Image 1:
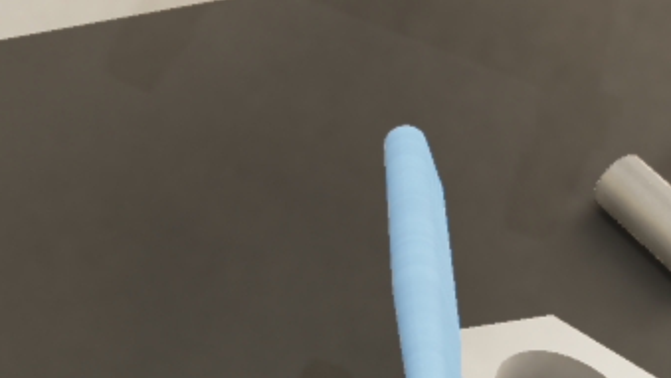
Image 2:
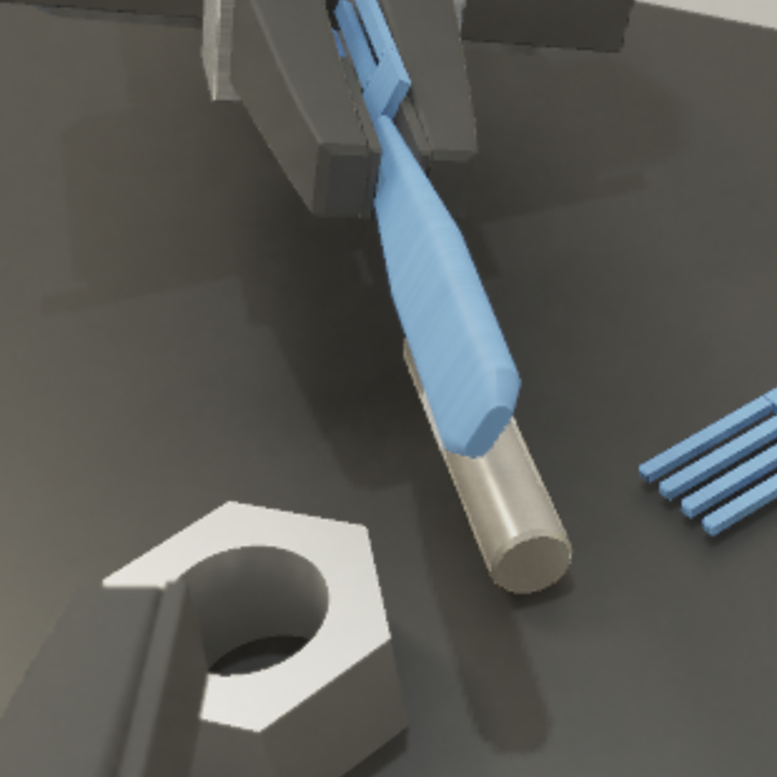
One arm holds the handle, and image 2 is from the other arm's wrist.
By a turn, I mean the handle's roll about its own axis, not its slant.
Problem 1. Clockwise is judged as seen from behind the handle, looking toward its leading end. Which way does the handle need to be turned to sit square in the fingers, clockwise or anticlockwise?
Clockwise

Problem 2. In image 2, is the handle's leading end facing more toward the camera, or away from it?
Toward

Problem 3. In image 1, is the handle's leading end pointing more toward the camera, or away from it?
Away
